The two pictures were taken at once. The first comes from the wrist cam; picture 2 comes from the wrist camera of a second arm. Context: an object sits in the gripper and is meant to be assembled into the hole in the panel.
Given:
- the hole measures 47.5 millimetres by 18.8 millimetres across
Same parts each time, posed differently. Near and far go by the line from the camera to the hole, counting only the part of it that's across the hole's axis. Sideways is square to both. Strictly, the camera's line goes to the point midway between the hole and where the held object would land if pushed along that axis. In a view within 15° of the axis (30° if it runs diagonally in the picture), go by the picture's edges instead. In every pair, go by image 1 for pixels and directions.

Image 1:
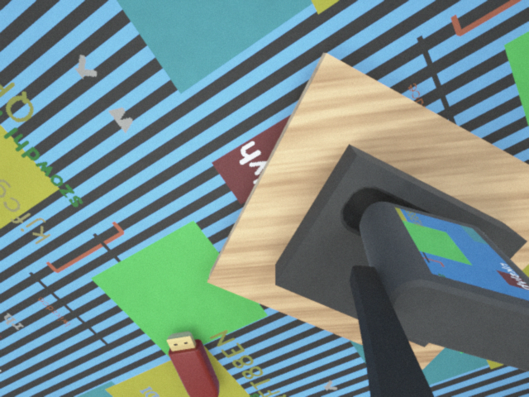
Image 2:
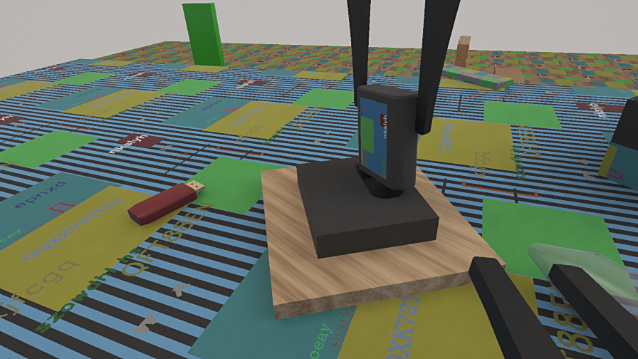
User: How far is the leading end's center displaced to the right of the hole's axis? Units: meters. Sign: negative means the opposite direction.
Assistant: +0.0050

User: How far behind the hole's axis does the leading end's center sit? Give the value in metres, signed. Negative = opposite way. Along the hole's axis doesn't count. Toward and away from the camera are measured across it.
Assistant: +0.0041

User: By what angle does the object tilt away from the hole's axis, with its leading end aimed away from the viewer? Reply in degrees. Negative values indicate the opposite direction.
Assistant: +6

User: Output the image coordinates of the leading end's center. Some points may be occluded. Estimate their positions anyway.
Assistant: (419, 232)

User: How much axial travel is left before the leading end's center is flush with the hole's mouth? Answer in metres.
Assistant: 0.0035 m

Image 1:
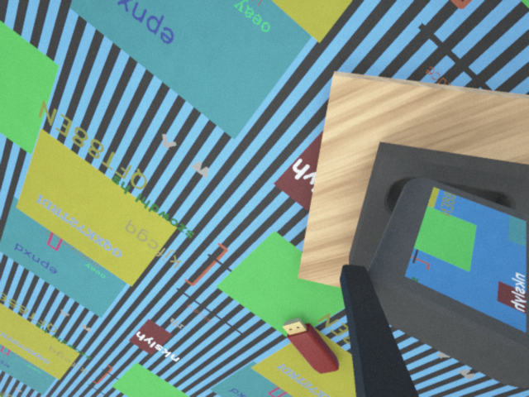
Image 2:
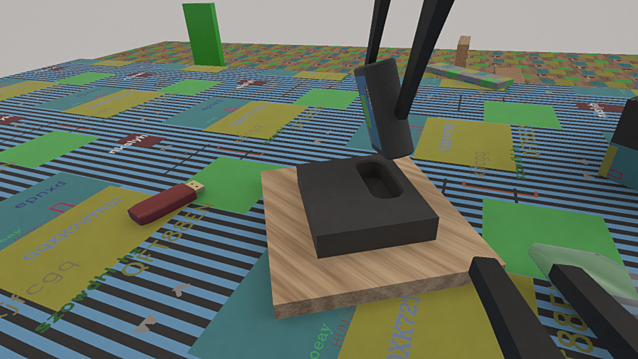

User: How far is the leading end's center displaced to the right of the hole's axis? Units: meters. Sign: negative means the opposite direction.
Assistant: +0.0053

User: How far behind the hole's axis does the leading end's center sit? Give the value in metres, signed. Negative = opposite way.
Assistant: -0.0064

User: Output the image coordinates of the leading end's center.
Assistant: (466, 212)

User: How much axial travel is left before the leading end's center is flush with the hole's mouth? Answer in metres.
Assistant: 0.0179 m

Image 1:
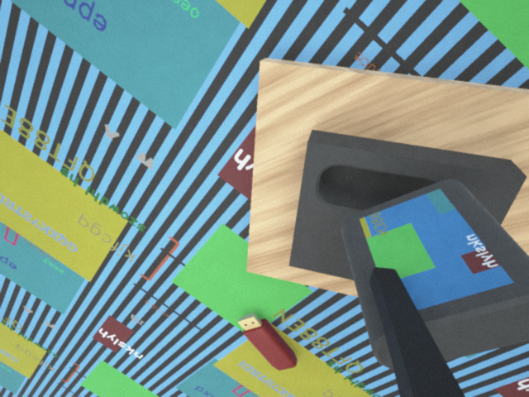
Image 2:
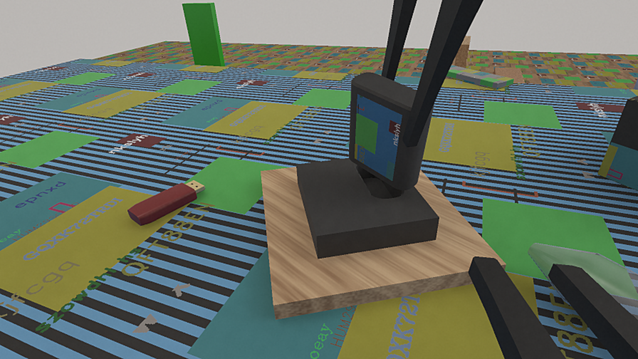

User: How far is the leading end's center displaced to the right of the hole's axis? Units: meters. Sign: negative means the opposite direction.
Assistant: +0.0078

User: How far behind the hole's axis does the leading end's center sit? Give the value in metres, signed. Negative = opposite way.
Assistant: +0.0039

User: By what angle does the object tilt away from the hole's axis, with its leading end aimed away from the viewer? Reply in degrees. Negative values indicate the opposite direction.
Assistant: -6

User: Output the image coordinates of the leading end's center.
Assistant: (400, 214)

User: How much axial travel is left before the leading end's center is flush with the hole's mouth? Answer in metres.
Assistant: 0.0108 m

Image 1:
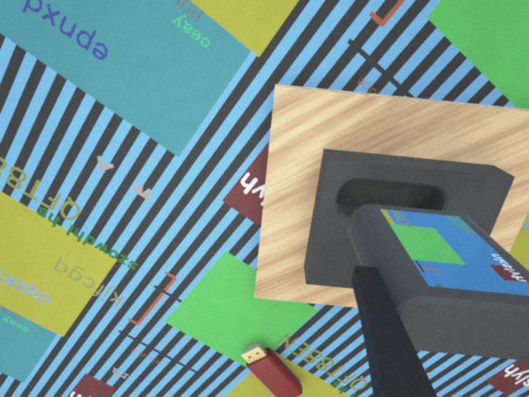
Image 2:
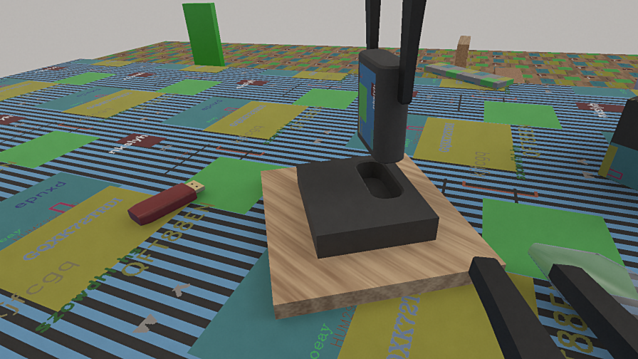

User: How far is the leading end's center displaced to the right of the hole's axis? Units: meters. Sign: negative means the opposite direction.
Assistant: 0.0000

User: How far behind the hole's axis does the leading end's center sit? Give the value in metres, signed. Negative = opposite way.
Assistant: 0.0000

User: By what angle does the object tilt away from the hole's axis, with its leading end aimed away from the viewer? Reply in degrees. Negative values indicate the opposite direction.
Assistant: 0

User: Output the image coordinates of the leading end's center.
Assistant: (408, 227)

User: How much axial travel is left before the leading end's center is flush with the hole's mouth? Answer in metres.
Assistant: 0.0212 m

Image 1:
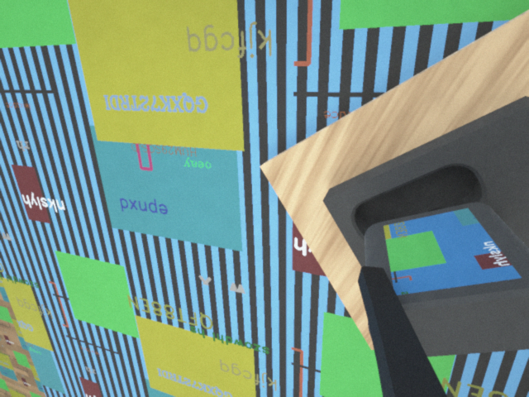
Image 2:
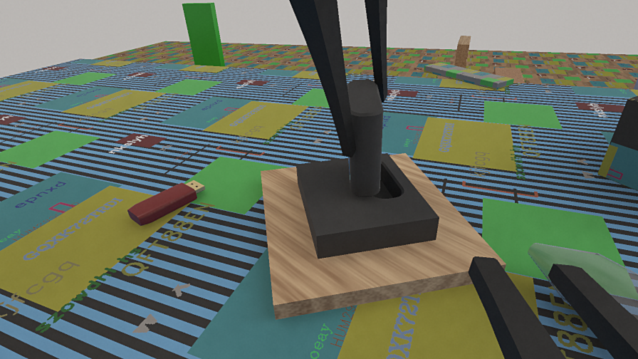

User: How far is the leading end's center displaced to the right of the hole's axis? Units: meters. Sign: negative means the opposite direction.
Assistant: +0.0037

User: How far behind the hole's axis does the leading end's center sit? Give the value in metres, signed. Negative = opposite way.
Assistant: +0.0090

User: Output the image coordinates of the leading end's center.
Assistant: (426, 232)

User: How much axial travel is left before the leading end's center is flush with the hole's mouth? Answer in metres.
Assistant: 0.0039 m

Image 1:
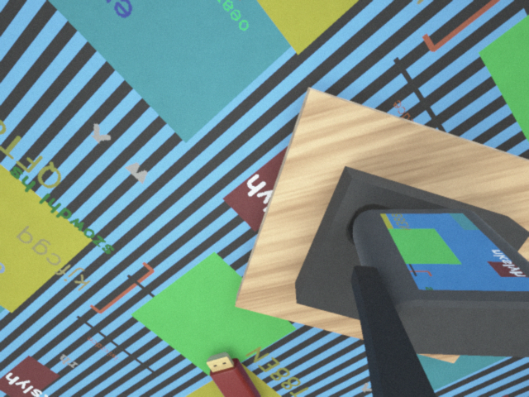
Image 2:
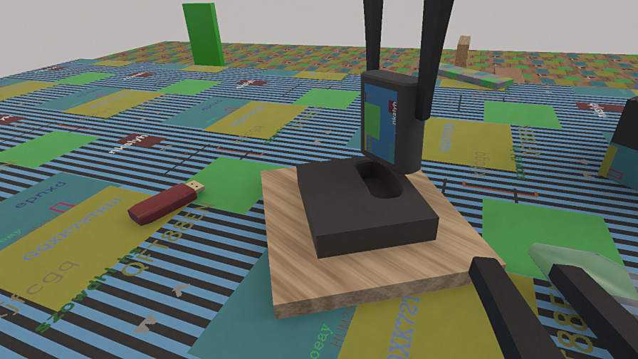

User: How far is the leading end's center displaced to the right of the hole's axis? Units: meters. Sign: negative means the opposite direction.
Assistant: +0.0049

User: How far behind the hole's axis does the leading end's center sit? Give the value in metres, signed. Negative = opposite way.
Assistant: -0.0078

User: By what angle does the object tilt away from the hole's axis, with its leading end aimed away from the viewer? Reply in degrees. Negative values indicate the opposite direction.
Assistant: +2

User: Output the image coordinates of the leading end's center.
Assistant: (413, 228)

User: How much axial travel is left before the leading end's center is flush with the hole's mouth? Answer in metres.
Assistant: 0.0089 m
